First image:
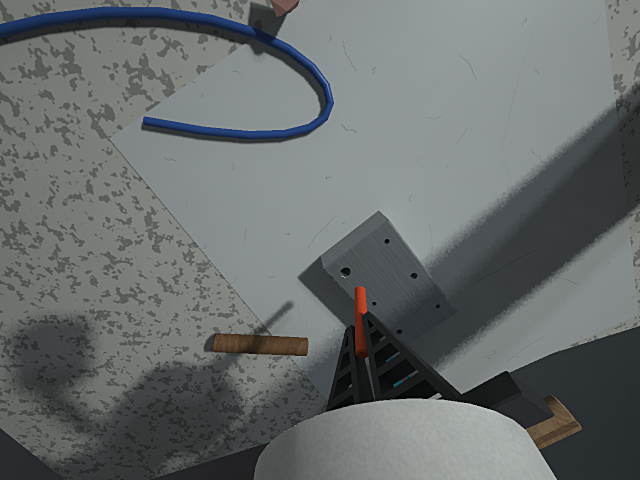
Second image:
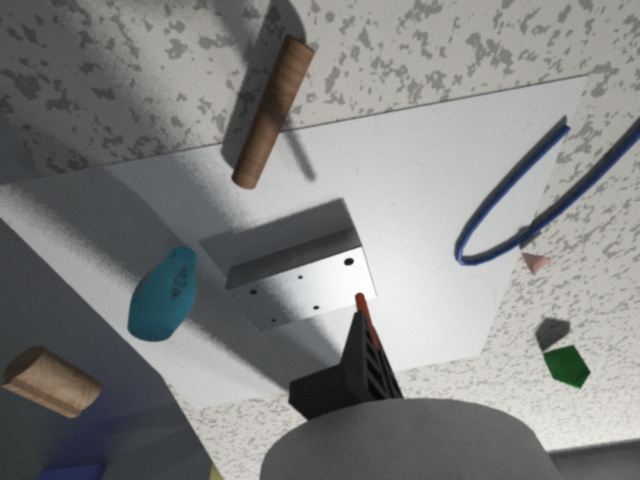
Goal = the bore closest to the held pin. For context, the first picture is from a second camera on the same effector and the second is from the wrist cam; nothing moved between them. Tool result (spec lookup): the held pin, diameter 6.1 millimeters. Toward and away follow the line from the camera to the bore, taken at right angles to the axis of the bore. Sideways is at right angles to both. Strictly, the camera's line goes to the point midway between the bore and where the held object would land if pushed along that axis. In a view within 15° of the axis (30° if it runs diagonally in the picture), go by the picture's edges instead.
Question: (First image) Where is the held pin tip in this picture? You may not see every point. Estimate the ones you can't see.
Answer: (359, 289)

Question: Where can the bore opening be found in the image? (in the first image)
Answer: (345, 272)

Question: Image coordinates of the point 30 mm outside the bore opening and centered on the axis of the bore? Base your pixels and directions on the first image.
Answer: (355, 298)

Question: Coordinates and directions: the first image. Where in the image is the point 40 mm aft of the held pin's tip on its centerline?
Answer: (362, 353)

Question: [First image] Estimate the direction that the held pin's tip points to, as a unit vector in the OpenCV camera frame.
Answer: [0.11, -0.54, 0.83]

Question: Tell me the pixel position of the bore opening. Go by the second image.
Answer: (349, 261)

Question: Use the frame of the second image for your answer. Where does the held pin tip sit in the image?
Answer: (359, 295)

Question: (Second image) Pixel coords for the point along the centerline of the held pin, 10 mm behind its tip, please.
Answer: (361, 306)

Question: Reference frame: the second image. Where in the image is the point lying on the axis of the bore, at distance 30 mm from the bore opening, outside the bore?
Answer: (360, 298)

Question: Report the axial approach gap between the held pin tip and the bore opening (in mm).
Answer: 24.8 mm

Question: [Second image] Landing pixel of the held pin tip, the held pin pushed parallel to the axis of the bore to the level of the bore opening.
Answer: (350, 266)

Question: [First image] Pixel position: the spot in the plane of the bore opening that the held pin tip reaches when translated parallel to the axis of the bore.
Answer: (350, 268)

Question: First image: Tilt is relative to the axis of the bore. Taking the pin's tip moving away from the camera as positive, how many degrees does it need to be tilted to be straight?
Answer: 7°

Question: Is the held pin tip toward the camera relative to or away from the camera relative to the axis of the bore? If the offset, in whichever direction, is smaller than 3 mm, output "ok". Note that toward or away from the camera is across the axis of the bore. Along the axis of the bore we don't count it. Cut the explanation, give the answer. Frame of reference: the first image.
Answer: ok

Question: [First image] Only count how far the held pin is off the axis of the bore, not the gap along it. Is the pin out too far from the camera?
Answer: No

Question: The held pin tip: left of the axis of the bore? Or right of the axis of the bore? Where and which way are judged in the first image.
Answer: right

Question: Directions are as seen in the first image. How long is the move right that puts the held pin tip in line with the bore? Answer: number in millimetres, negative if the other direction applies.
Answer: -4.0

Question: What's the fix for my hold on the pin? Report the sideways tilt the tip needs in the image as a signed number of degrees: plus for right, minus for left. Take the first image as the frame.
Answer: -14°
